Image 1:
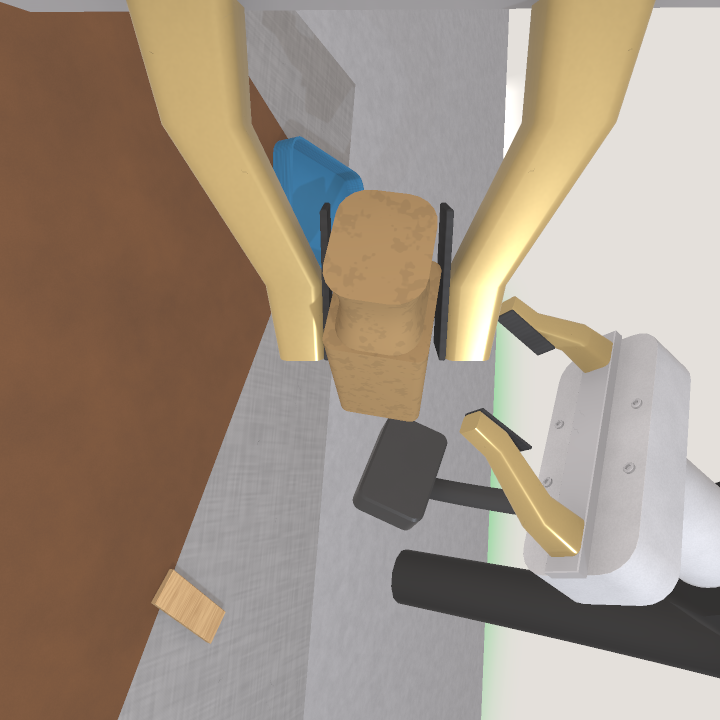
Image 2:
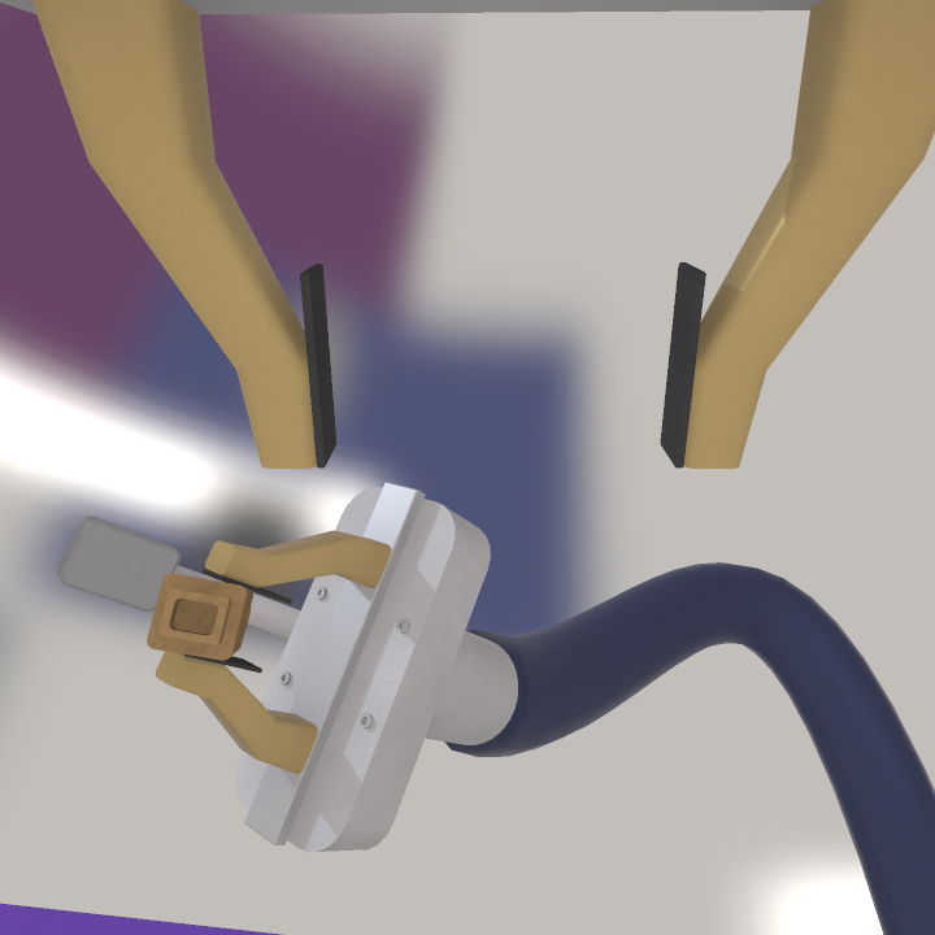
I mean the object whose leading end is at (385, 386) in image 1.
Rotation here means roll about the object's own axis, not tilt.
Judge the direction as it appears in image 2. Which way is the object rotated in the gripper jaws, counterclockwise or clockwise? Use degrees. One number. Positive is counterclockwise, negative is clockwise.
10
